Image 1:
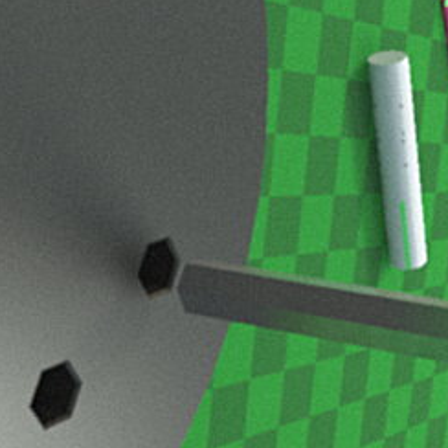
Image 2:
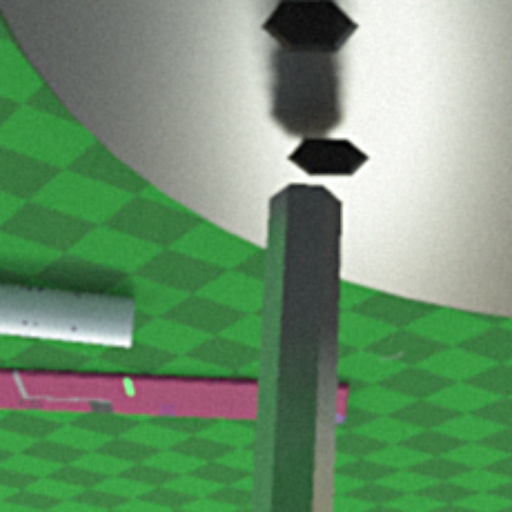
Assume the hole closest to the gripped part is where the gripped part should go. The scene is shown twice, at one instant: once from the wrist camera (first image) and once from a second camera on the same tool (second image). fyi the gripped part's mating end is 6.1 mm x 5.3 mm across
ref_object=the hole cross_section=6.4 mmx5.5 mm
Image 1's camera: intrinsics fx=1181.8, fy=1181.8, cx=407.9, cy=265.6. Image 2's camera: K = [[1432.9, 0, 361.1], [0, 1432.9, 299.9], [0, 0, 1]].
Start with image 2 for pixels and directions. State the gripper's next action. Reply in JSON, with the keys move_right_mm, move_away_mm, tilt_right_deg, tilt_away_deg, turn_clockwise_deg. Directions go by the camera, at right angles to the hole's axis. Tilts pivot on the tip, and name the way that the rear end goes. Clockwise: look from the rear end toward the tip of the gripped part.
{"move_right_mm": 1.7, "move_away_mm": -0.2, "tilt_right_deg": 0, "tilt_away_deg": -2, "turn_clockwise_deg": -6}
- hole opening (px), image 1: [159, 268]
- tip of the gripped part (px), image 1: [192, 285]
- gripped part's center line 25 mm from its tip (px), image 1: [404, 323]
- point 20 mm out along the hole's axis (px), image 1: [319, 302]
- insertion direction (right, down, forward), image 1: [-0.88, -0.17, 0.45]
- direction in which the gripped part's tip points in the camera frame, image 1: [-0.90, -0.14, 0.42]
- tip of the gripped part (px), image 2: [306, 196]
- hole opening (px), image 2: [328, 158]
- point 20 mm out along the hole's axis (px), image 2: [319, 382]
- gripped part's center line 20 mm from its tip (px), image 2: [295, 429]
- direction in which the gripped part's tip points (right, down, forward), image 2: [0.03, -0.92, 0.40]
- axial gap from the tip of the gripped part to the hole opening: 3.6 mm
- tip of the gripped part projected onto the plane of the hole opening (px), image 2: [308, 158]
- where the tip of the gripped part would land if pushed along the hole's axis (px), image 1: [164, 279]

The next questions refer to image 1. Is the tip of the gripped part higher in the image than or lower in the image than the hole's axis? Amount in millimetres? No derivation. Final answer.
lower, 1.1 mm

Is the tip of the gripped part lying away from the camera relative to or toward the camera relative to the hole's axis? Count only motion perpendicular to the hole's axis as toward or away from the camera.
away

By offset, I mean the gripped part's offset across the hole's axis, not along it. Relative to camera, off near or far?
Far
